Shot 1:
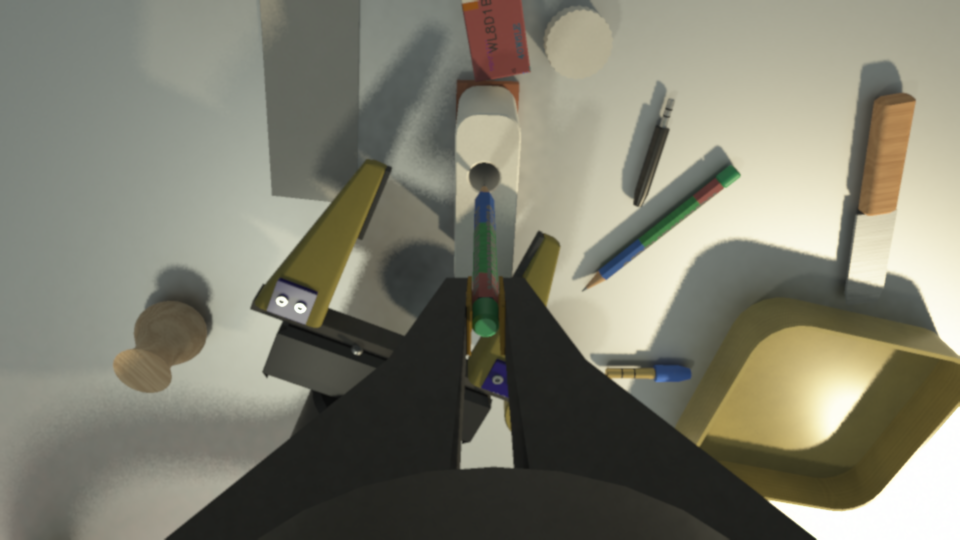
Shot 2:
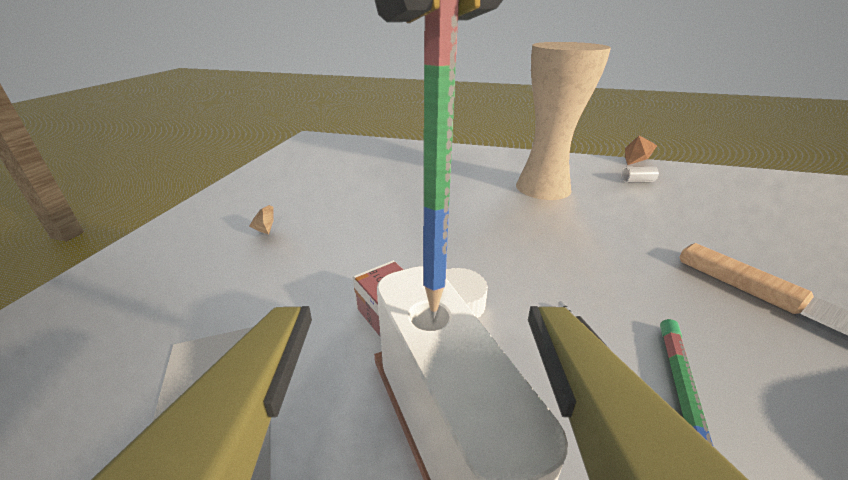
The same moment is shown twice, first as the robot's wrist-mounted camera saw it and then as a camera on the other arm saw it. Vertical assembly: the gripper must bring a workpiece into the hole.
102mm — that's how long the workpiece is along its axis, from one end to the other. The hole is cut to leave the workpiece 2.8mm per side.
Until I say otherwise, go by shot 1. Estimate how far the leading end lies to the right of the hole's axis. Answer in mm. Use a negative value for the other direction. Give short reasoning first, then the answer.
Leading end at (484, 185), hole at (484, 177)
Gap along the axis ≈ 1.2 mm
Pushed straight in, it lands at (484, 183)
Its miss has a component of 0.1 px to the right
Scale that way ≈ 2.37 px/mm
Offset = 0.1 / 2.37 = 0.0 mm
=> 0.0
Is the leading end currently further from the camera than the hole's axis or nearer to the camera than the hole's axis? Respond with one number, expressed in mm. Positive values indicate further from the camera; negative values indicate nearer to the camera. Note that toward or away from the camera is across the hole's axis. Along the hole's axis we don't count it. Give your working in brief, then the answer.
Shot 1: leading end at (484, 185), hole at (484, 177)
Shot 2: leading end at (433, 317), hole at (429, 314)
Let g be the gap along the axis, d the offset away from shot 1's camera, and s the offset to the right in shot 1
s ≈ 0.0 mm
In shot 1 it looks 3.0 mm out along the axis: 0.37 g + 0.93 d = 3.0
In shot 2 it looks -0.8 mm out along the axis: 0.72 g - 0.62 d + 0.33 s = -0.8
Solving: g = 1.2 mm, d = 2.7 mm
=> 2.7
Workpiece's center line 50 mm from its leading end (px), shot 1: (484, 240)
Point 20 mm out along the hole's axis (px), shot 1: (484, 197)
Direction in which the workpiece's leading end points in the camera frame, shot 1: [0.00, -0.50, 0.86]
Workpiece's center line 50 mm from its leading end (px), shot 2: (437, 178)
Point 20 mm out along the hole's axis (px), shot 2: (430, 268)
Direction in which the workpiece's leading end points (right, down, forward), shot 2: [0.00, 0.84, 0.54]
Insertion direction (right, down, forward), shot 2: [0.00, 0.84, 0.54]
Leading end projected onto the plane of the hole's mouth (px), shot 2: (433, 320)
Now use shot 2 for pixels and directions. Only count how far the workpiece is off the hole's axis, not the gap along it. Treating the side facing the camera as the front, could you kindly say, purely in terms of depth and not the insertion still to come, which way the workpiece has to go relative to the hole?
Toward the back
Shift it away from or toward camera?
Away
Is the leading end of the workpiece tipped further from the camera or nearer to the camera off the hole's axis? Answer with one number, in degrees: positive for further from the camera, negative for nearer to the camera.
0
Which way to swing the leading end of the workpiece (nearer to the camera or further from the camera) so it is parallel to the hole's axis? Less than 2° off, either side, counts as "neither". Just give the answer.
neither
